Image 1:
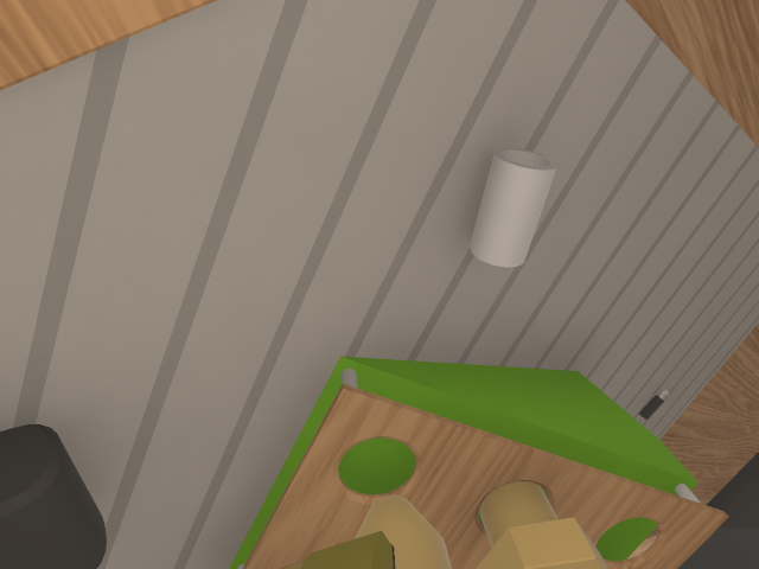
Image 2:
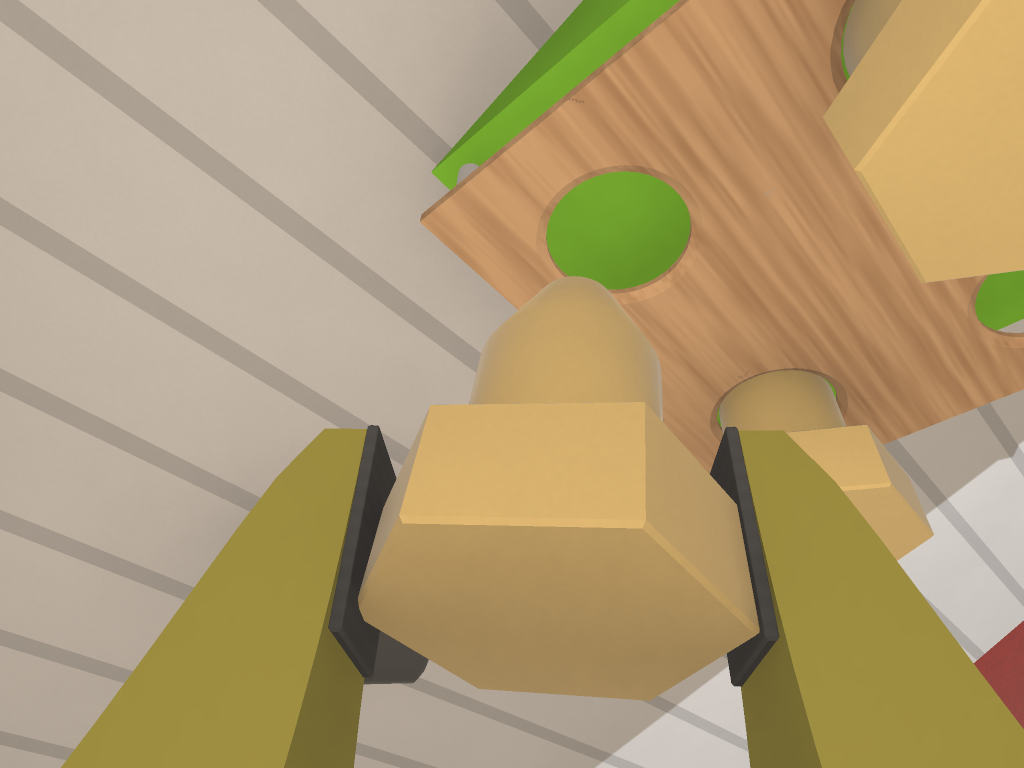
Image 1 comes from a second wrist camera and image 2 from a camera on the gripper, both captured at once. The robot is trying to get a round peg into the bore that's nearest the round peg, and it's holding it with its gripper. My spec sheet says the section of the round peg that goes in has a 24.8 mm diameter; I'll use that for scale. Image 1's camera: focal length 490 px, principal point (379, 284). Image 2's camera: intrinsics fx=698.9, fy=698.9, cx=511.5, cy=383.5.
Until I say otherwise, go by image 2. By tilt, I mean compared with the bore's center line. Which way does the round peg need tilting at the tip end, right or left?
Left

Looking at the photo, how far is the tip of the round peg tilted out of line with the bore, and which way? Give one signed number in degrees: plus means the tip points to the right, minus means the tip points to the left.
5°

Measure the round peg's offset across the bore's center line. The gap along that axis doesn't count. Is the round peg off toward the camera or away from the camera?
toward the camera

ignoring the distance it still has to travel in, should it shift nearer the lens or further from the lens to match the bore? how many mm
further from the lens, 5.6 mm

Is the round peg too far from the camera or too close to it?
Too close to the camera, by 5.6 mm.

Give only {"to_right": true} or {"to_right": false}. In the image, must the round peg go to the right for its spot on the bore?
{"to_right": true}

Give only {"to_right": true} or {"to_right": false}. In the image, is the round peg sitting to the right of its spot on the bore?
{"to_right": false}

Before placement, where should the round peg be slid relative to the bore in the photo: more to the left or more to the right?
It should be slid more to the right.
